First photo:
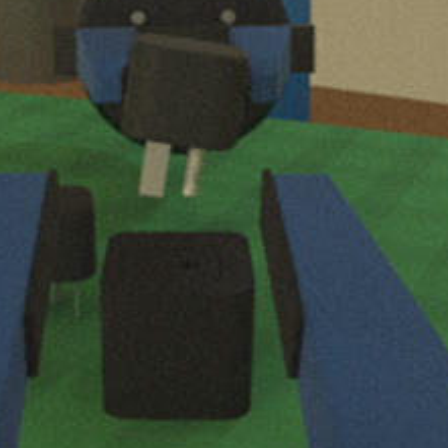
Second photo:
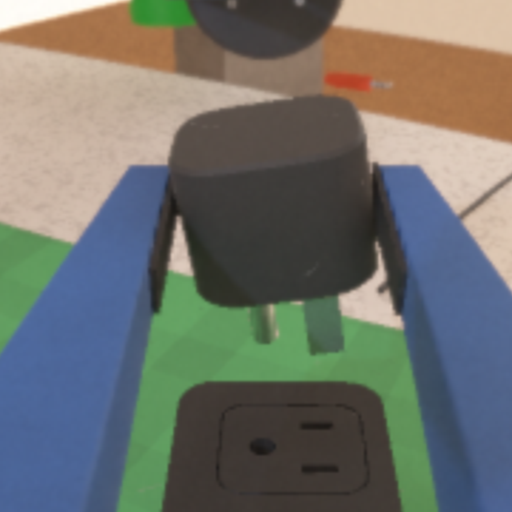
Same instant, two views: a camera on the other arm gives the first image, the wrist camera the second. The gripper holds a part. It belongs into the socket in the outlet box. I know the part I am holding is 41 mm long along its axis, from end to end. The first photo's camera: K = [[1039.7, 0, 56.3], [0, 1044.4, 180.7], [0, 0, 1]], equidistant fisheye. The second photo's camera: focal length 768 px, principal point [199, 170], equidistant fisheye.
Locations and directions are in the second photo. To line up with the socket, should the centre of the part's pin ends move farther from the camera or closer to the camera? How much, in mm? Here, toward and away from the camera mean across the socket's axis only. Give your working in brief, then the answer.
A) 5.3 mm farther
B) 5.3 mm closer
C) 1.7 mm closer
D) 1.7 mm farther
The second photo: tip at [297, 334], socket at [292, 446]
The first photo: tip at [169, 192], socket at [170, 265]
Let g be the gap along the axis, d the offset away from the second photo's camera, and s the offset to the right in the second photo
s ≈ -0.2 mm
In the second photo it looks 20.8 mm out along the axis: 0.73 g + 0.68 d = 20.8
In the first photo it looks 19.9 mm out along the axis: 0.93 g - 0.37 d + 0.03 s = 19.9
Solving: g = 23.5 mm, d = 5.3 mm
Final answer: B
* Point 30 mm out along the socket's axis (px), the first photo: [170, 164]
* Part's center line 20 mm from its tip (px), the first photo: [180, 122]
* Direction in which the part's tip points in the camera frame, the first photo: [-0.12, 0.96, 0.27]
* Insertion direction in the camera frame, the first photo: [0.04, 0.96, 0.29]
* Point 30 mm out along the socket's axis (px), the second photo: [299, 321]
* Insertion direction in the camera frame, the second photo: [0.03, 0.92, 0.38]
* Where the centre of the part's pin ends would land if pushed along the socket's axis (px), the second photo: [292, 428]
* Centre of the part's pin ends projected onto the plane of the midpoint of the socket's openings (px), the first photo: [169, 272]
